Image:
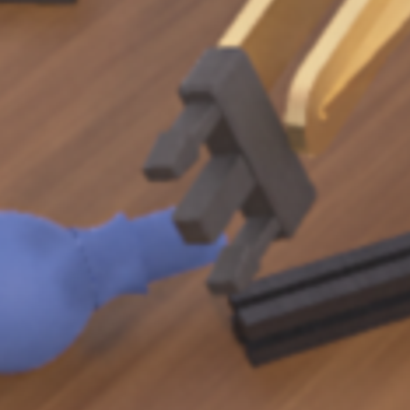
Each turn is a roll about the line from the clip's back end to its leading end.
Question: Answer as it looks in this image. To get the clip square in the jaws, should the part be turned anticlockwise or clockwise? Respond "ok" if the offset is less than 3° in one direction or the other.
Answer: clockwise
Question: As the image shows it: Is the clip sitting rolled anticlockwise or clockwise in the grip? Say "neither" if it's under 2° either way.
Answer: anticlockwise
